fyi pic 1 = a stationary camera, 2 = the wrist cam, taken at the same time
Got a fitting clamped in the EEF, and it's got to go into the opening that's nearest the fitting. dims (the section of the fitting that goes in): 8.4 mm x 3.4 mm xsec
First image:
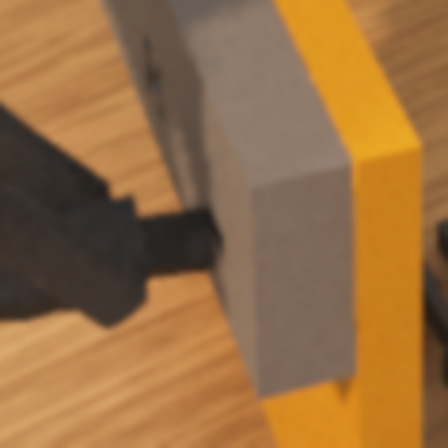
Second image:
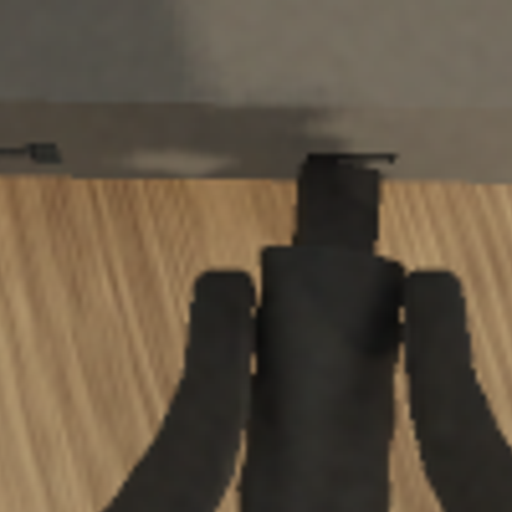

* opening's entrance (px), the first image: (215, 229)
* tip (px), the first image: (210, 238)
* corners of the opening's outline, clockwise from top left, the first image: (206, 195), (223, 238), (225, 263), (207, 220)
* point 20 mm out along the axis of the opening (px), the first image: (74, 263)
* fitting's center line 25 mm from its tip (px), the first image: (31, 263)
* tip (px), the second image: (340, 167)
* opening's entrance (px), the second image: (350, 157)
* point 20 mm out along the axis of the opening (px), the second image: (351, 347)
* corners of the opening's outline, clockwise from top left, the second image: (307, 152), (397, 154), (393, 162), (305, 161)
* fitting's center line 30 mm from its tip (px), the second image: (318, 451)
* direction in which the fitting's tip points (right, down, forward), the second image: [0.08, -0.93, 0.35]
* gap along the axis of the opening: 0.6 mm
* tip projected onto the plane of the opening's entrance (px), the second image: (340, 161)
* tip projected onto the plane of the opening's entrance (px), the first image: (214, 237)

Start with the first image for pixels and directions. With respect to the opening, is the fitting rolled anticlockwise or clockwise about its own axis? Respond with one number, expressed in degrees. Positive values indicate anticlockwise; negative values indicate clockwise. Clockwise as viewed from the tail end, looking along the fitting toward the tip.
-19

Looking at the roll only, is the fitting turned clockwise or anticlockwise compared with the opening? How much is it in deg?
clockwise, 19 degrees

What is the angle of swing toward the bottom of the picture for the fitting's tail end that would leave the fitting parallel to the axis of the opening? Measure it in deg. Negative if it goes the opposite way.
+6

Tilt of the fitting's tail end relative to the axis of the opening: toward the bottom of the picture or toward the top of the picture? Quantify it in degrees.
up, 6 degrees

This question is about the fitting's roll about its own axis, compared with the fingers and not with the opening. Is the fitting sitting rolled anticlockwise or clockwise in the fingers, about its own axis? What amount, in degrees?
clockwise, 22 degrees

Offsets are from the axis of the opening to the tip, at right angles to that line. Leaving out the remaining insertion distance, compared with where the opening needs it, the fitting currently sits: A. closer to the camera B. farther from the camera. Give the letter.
B

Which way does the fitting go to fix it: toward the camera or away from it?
Toward the camera, 2.2 mm.

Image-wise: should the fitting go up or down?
Up

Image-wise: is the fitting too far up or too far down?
Too far down

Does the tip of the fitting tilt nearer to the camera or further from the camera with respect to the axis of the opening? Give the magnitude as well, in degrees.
nearer, 1 degree

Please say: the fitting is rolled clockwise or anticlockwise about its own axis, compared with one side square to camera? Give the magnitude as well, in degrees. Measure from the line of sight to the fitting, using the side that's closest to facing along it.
Unclear from this view: probably between 7 degrees anticlockwise and 37 degrees anticlockwise. I'd look again from closer, or from another side.
